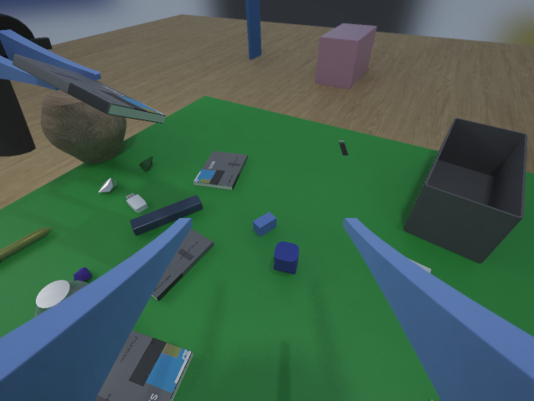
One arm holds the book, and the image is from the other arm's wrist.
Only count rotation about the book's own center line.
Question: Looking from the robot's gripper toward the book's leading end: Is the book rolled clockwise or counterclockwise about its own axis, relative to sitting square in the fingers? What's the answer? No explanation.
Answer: Counterclockwise

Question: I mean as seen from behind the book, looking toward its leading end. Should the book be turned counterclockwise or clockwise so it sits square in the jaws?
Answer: Clockwise
